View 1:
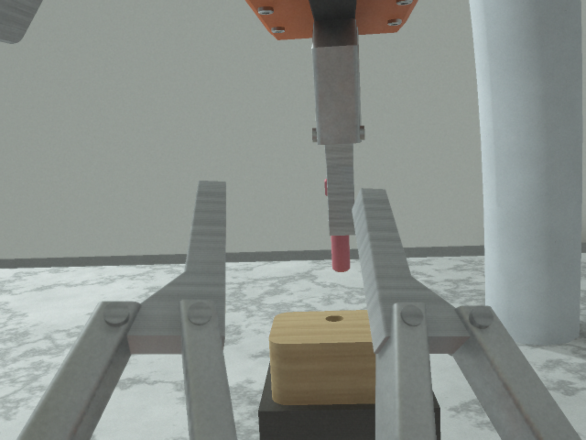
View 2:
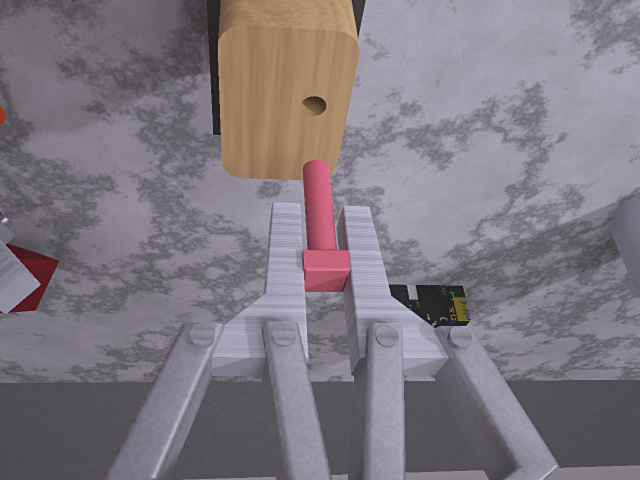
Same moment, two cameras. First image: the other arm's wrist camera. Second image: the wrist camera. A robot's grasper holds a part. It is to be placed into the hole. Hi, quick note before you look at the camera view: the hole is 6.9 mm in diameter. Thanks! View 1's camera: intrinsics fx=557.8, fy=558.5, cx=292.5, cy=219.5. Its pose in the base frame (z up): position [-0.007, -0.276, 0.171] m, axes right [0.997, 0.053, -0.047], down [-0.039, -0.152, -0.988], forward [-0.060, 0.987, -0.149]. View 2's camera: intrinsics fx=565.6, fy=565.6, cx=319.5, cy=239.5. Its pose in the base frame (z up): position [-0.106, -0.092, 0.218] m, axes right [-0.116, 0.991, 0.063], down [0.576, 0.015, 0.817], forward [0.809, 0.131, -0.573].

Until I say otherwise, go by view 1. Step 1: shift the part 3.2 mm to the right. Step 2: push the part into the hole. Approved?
No. That move goes the wrong way. Move the part 3.2 mm to the left. Then push it straight in.

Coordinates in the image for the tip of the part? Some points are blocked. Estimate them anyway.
[341, 270]

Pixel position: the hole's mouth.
[334, 318]

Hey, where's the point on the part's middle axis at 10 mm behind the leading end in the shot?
[340, 244]

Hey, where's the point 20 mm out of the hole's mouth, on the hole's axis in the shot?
[332, 266]

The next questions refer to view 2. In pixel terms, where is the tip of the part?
[315, 166]

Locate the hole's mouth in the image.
[313, 106]

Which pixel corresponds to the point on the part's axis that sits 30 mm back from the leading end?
[323, 267]

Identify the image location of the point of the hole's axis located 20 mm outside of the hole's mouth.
[318, 162]

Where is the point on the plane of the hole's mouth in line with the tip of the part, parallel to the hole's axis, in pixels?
[311, 115]

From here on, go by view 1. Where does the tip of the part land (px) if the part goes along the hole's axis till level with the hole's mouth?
[343, 318]

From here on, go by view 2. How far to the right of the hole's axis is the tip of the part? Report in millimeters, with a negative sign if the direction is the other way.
-0.7

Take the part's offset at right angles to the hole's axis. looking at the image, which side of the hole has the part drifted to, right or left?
left
